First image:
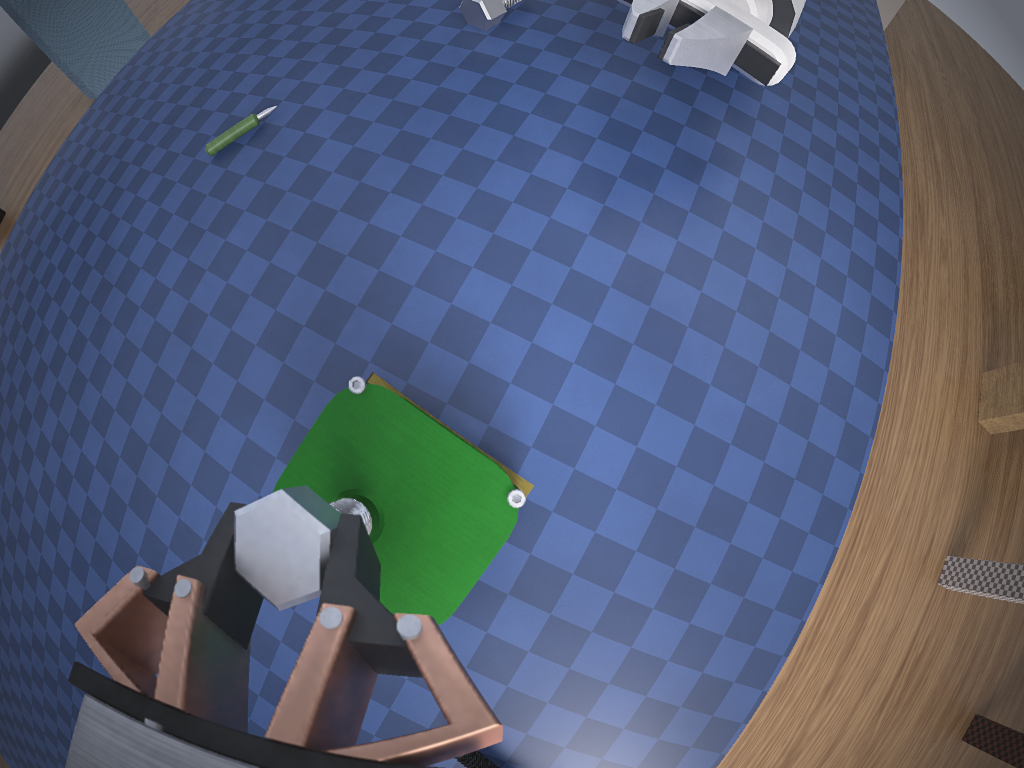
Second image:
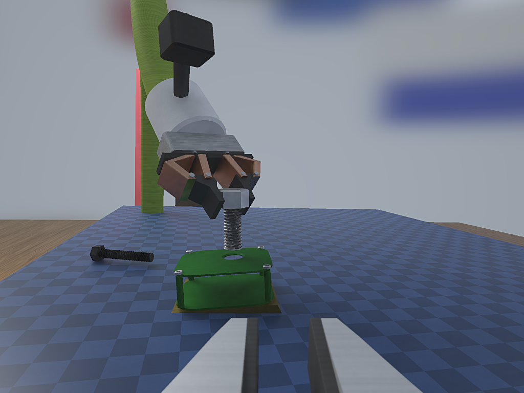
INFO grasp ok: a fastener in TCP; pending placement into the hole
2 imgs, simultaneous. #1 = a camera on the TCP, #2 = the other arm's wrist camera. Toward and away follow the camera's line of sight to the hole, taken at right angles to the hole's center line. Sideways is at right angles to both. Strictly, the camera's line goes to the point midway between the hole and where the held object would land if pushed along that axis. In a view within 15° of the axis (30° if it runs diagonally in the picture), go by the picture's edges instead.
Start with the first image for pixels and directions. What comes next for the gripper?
It's lined up and straight, so slide it straight in.
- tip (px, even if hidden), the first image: [350, 521]
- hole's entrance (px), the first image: [355, 518]
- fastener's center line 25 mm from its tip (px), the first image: [321, 534]
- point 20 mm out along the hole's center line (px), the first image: [336, 528]
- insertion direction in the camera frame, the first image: [-0.05, 0.14, 0.99]
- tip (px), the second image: [233, 248]
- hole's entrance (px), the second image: [233, 256]
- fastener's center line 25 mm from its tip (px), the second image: [232, 220]
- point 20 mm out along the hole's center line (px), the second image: [232, 233]
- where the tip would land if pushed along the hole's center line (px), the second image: [233, 256]
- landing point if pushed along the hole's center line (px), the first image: [356, 518]
